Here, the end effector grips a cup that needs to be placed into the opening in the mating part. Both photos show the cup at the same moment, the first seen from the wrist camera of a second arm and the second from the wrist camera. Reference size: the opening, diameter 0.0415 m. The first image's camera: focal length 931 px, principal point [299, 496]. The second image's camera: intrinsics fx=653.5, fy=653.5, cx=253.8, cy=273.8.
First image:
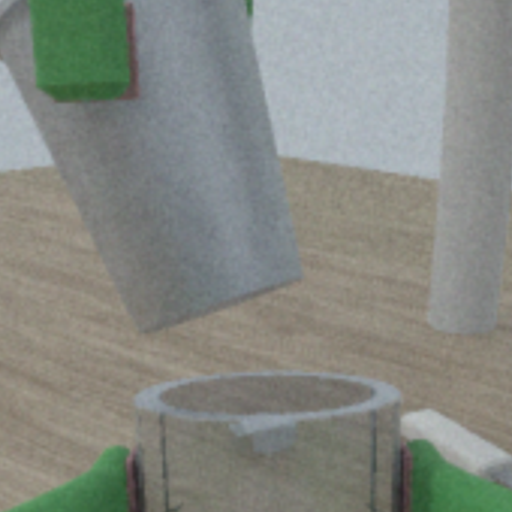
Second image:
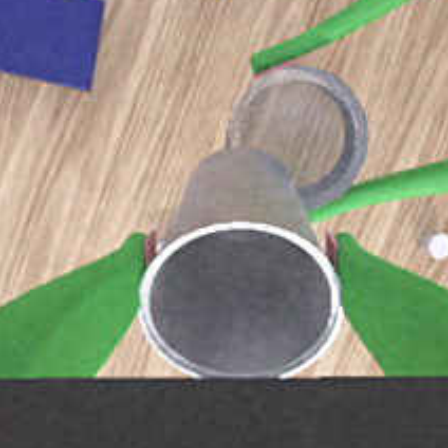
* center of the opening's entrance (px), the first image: [267, 392]
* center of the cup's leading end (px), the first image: [221, 306]
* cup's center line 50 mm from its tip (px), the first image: [138, 67]
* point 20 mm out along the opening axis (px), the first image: [265, 285]
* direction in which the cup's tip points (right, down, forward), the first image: [0.32, 0.93, 0.17]
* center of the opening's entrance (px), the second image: [297, 140]
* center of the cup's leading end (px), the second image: [240, 196]
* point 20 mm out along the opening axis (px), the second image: [302, 145]
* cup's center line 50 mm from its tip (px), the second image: [240, 282]
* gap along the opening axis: 14.0 mm
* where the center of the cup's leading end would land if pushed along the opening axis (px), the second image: [240, 190]
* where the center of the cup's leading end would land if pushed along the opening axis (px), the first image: [224, 372]
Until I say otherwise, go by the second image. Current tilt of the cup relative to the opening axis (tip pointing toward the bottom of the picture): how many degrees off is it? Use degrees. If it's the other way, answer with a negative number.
-19
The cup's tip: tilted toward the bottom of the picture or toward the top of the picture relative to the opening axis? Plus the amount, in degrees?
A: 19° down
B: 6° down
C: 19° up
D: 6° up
C
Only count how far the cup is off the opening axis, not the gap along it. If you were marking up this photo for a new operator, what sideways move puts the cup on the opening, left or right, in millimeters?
Right, 20.3 mm
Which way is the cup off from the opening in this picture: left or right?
left
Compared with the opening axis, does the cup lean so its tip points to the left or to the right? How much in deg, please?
0°
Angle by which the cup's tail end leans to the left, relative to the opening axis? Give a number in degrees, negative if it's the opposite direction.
0
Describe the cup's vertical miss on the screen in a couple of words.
Too far down
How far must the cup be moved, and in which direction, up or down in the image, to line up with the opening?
17.6 mm up
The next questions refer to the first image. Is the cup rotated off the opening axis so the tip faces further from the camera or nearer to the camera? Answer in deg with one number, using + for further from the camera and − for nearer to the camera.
-7
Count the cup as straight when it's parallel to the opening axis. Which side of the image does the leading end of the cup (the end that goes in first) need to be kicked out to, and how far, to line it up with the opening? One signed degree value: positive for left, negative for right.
18°
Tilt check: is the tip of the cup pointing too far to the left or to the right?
right
